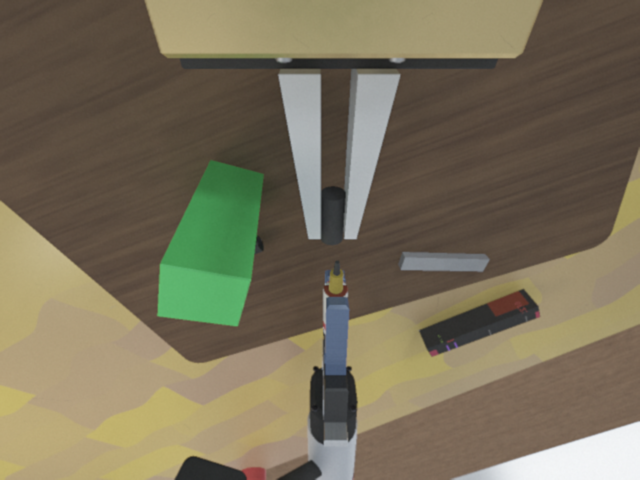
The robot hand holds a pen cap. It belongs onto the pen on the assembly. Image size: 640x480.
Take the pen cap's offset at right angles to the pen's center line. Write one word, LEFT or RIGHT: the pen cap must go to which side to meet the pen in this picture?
RIGHT
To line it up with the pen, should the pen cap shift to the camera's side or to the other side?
the camera's side
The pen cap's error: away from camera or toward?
Away from the camera.
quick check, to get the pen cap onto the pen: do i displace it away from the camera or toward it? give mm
toward the camera, 2.6 mm
